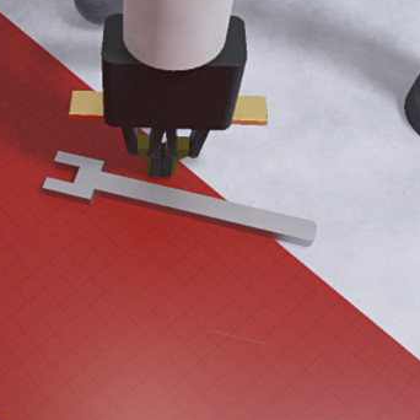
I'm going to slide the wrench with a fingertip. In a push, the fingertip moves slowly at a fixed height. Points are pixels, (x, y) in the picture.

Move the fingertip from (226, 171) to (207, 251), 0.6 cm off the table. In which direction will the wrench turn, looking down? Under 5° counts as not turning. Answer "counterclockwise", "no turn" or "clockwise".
clockwise
